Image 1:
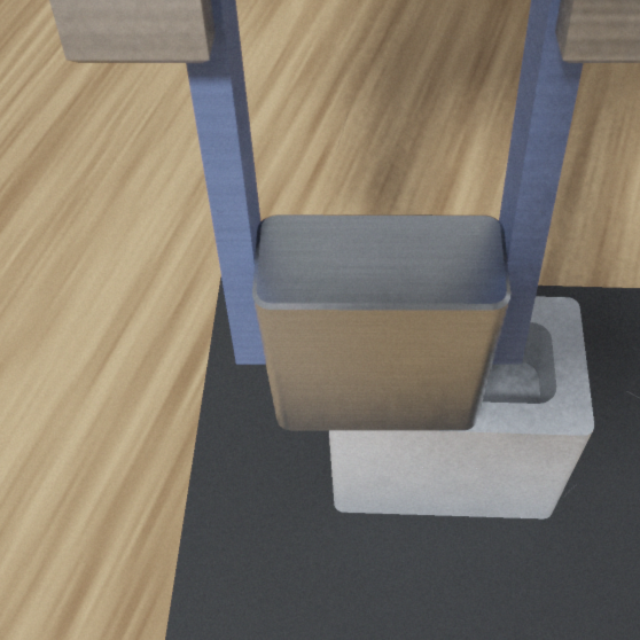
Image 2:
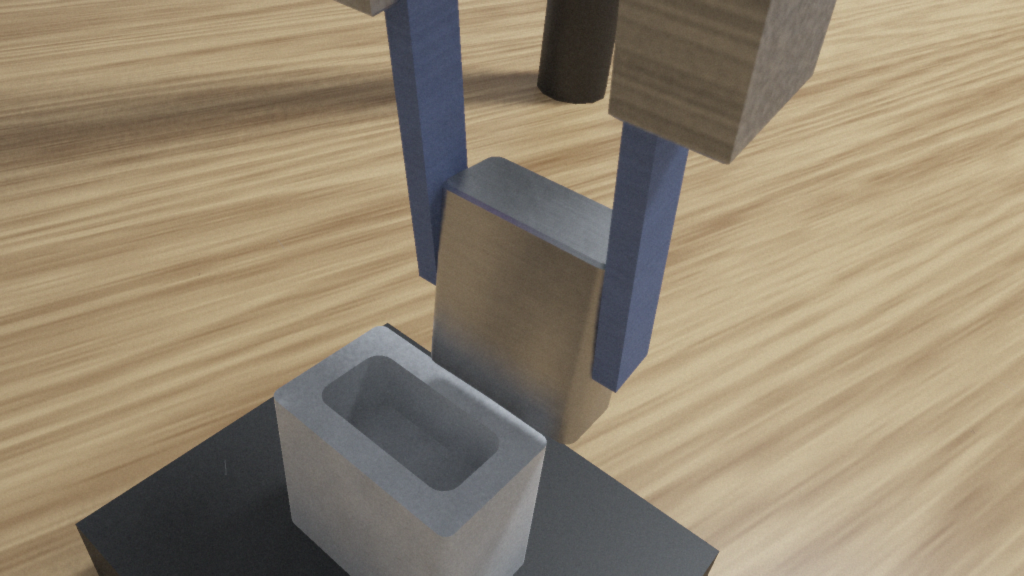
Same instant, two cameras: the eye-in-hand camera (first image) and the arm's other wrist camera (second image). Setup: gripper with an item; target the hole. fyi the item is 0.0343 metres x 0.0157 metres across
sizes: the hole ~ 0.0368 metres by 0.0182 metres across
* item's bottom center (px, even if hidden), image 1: (376,390)
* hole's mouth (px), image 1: (458,359)
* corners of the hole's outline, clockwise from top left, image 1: (365,317), (550,322), (558,404), (362,398)
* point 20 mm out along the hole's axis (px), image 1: (469,301)
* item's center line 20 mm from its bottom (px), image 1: (378,333)
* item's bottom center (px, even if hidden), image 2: (517,381)
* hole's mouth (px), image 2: (409,417)
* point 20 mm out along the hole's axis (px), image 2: (410,346)
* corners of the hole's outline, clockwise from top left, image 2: (313,394), (379,350), (507,442), (444,498)
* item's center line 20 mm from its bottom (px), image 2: (531,301)
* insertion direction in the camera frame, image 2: [-0.10, 0.77, 0.63]
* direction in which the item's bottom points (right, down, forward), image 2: [-0.12, 0.79, 0.61]
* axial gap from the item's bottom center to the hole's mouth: 11.9 mm
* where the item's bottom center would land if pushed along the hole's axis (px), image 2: (512,421)
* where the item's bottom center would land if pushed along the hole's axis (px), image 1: (375,421)

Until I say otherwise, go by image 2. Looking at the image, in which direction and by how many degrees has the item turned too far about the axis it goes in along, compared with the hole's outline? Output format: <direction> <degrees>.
counterclockwise 2

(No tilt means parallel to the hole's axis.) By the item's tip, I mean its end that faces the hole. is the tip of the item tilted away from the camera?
no

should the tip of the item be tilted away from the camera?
yes

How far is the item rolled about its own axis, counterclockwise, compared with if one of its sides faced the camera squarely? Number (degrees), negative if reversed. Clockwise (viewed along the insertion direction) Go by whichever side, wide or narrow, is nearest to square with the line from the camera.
-30

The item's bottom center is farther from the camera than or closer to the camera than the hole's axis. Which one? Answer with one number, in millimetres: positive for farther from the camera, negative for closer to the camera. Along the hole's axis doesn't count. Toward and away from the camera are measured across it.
0.9

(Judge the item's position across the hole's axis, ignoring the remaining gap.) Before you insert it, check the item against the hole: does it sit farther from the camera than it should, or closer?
Farther

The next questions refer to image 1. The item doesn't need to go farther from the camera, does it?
Yes, it does.

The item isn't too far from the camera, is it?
No, it isn't.
